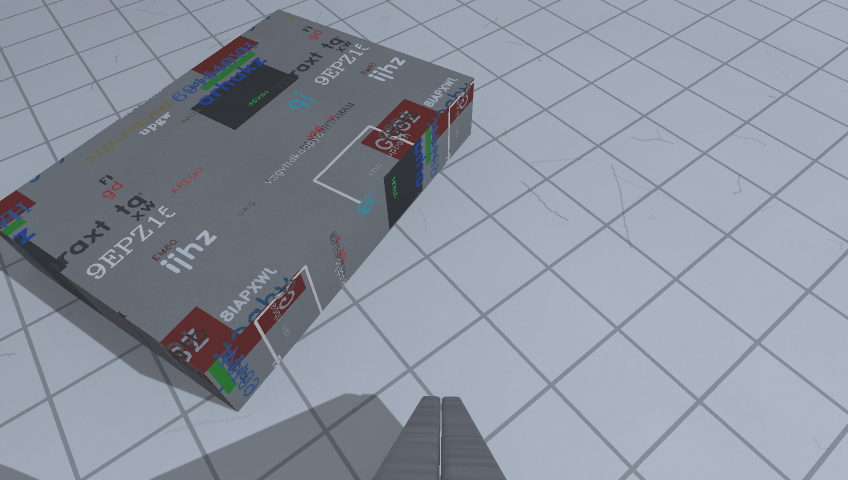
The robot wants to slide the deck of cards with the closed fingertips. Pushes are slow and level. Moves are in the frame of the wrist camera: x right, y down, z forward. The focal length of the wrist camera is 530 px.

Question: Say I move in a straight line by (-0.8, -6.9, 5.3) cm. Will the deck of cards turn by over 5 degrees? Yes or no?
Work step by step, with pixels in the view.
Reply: The push goes from (440, 425) to (407, 115).
In the view, it goes mostly up.
The center of mass is at (262, 168).
The push's line passes right of the center of mass.
Pushing up, right of the center of mass, turns it counterclockwise.
Answer: Yes

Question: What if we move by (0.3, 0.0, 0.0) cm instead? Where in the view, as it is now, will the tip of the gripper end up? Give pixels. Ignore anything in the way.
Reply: (455, 425)
